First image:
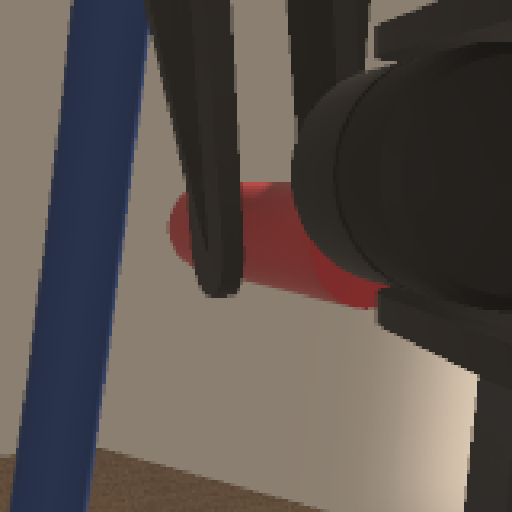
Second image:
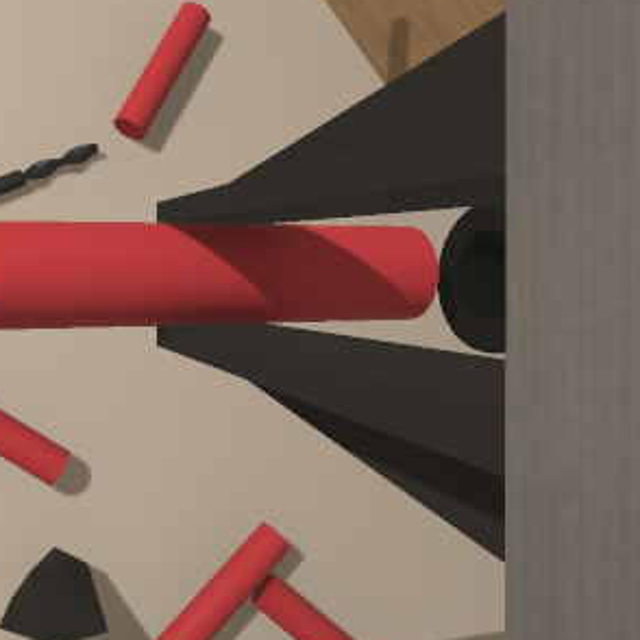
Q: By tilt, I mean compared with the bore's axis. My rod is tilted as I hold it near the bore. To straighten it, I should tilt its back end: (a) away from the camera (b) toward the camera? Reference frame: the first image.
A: a

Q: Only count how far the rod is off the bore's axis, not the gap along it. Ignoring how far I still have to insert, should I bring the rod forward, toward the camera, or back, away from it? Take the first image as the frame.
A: I should bring it forward.

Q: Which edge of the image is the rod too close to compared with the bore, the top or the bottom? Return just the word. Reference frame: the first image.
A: bottom

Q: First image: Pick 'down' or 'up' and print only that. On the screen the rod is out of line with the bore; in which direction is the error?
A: down
